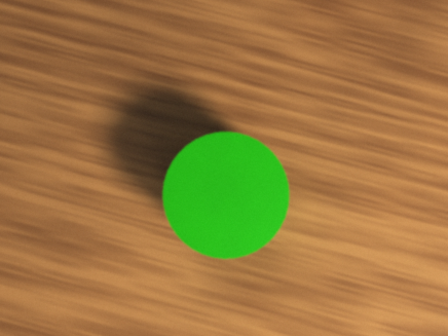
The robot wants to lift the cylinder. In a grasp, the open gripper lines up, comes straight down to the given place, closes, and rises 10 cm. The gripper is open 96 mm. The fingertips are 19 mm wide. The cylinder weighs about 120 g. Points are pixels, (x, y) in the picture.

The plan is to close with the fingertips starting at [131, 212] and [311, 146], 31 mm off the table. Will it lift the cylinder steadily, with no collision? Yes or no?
Yes
